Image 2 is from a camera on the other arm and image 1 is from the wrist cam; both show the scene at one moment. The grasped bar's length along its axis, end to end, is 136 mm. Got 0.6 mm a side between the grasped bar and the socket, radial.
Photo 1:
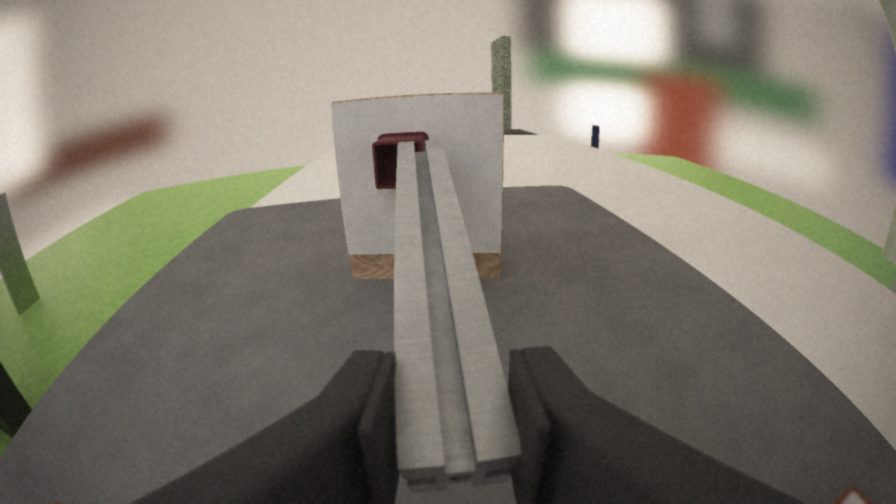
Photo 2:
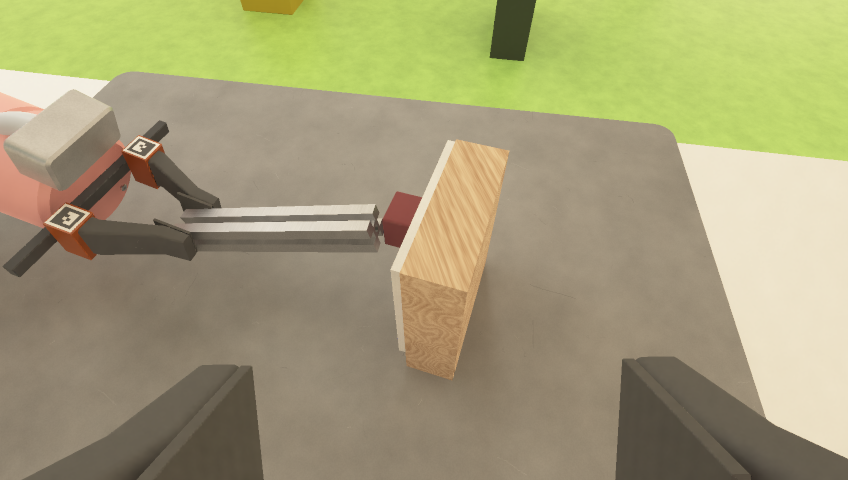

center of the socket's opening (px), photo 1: [397, 165]
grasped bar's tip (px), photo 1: [420, 160]
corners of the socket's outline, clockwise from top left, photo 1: [374, 145], [417, 142], [419, 185], [378, 186]
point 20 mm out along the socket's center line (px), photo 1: [389, 173]
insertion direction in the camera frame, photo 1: [0.03, -0.41, 0.91]
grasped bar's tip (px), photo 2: [376, 228]
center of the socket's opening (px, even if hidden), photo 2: [390, 217]
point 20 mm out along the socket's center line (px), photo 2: [359, 209]
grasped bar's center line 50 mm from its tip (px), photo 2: [300, 229]
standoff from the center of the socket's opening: 4.0 mm
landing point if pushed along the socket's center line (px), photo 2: [383, 230]
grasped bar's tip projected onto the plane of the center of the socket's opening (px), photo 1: [421, 158]
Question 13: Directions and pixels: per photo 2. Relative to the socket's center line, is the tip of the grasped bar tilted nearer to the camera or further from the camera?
nearer
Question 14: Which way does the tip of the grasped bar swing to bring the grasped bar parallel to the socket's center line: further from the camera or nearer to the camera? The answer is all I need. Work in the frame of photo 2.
further
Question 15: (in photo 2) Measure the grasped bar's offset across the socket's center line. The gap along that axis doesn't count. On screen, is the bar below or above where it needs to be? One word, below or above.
below
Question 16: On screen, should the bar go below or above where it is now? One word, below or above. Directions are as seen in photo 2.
above
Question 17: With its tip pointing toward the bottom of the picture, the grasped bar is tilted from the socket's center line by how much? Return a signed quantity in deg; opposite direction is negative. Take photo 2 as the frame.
-14
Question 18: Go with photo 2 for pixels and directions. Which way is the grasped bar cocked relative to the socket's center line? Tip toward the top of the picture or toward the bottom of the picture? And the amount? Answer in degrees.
up, 14 degrees
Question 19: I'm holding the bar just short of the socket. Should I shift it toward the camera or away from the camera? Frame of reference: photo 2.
I should shift it away from the camera.
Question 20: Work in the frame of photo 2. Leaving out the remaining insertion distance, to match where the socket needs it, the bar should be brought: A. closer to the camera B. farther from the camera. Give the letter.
B
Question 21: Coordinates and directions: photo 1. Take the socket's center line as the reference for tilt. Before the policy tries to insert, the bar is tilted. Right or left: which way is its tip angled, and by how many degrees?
Left, 8 degrees
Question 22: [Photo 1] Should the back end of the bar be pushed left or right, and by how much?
Left, 8°
